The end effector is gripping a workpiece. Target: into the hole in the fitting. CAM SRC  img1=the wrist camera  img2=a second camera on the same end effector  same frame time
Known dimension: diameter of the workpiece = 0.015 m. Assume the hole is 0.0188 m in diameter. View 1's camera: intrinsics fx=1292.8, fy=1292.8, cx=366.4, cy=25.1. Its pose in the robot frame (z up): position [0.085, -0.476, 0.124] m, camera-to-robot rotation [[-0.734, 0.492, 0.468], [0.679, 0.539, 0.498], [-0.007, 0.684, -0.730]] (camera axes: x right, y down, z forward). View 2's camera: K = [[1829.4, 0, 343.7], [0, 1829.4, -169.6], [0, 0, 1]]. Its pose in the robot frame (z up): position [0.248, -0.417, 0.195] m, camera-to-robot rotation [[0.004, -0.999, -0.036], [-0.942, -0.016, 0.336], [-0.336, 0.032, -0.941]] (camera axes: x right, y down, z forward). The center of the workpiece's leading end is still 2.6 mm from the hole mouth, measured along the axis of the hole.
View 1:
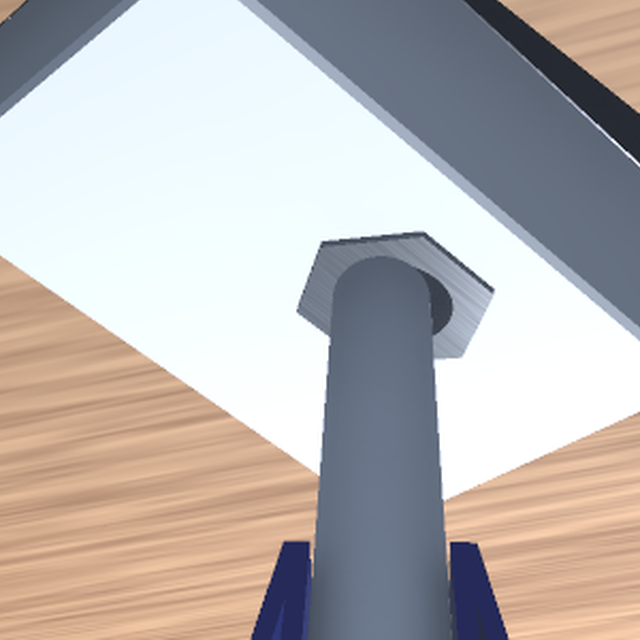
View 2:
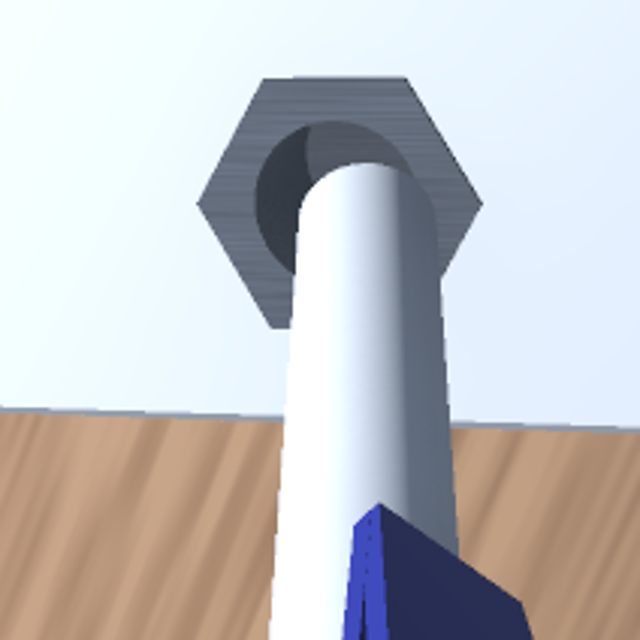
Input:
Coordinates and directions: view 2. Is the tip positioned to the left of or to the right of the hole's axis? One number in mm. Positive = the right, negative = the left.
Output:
+3.9

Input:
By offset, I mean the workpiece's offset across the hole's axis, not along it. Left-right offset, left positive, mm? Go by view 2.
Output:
-3.9 mm

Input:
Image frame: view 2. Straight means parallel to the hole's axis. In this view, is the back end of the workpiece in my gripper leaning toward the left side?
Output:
No

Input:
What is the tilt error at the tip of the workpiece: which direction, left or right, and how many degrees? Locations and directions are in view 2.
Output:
Left, 10°

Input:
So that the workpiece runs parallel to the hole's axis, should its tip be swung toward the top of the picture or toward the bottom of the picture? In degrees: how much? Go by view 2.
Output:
17° down

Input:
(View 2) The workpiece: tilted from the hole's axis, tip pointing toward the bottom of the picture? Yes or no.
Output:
No

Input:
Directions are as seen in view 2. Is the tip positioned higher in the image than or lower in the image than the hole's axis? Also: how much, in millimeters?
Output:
1.4 mm lower

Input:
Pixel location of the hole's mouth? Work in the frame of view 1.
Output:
x=393, y=304

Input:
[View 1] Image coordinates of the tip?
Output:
x=381, y=299

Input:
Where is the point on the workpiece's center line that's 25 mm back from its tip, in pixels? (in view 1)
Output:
x=380, y=394

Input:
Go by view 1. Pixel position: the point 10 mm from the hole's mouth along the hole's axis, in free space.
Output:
x=386, y=354

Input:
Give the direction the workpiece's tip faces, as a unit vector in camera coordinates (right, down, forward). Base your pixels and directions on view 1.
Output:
[0.01, -0.31, 0.95]

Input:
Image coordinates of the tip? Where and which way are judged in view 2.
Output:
x=367, y=224

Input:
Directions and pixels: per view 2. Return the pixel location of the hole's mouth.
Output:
x=336, y=205

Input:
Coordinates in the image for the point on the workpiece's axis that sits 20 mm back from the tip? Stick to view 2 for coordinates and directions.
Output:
x=367, y=330

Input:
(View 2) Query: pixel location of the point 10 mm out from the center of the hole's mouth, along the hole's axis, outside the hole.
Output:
x=318, y=226

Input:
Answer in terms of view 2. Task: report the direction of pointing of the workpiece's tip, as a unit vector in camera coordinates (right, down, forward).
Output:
[0.01, -0.31, 0.95]

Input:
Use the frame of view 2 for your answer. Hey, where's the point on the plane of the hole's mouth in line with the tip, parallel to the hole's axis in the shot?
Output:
x=371, y=219

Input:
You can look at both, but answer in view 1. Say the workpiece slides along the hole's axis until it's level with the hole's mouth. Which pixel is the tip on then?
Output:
x=383, y=286

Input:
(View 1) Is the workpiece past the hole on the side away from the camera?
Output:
No

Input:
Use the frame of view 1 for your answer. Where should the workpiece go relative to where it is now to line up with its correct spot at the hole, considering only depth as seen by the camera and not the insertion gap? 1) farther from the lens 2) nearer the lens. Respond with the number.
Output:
1
